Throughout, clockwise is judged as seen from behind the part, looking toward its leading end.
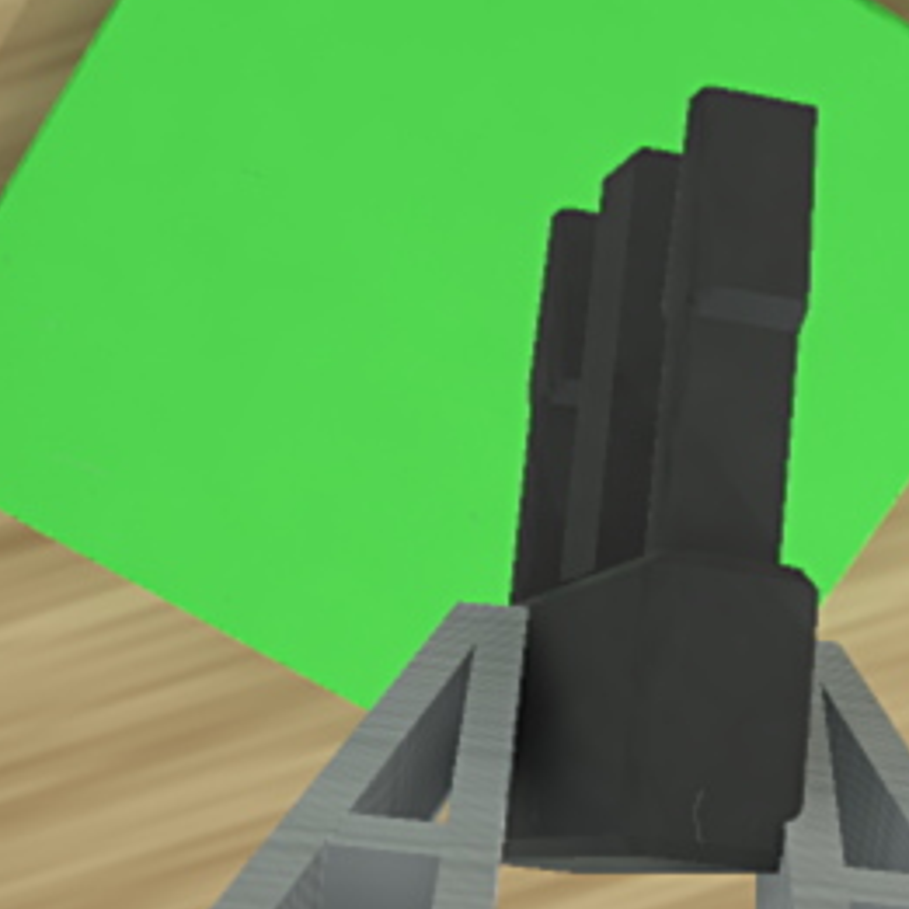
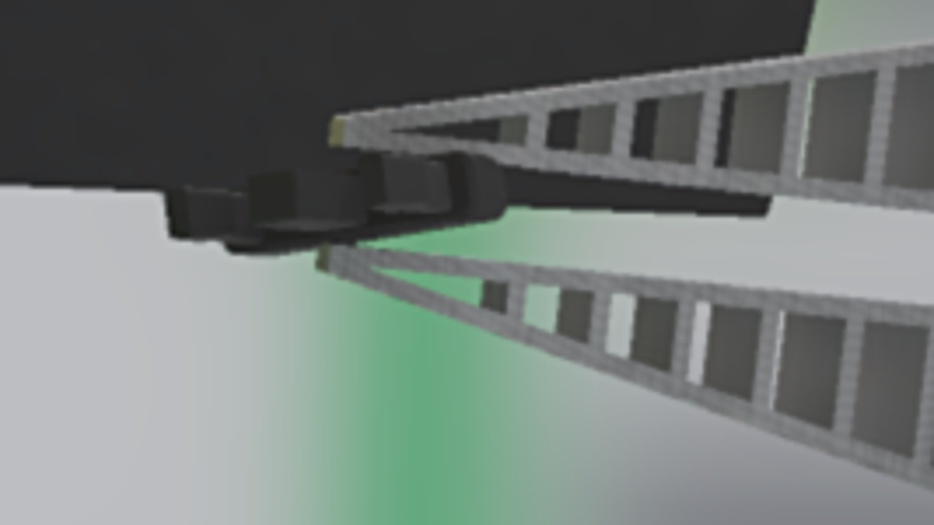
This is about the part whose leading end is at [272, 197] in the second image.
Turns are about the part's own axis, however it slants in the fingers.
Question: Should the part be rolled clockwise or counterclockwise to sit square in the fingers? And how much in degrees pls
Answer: 15 deg counterclockwise
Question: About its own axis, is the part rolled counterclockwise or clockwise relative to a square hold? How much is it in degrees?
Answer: 15 deg clockwise
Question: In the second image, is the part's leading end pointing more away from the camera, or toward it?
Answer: Toward
